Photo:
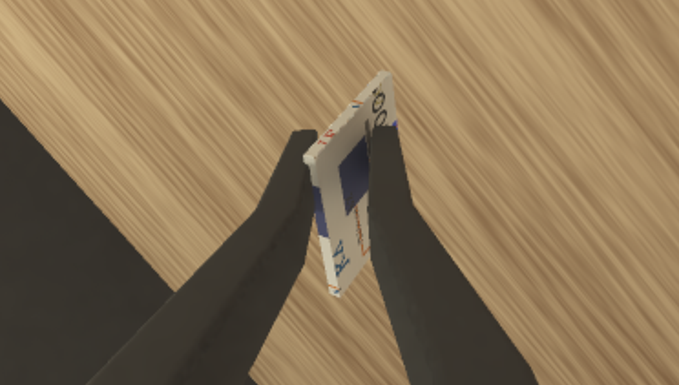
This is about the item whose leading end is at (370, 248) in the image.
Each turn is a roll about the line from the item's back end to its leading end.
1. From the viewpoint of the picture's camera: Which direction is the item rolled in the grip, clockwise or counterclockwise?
Clockwise
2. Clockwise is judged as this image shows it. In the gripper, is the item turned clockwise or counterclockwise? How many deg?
30° clockwise
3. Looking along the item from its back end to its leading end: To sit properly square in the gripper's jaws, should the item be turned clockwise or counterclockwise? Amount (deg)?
30° counterclockwise
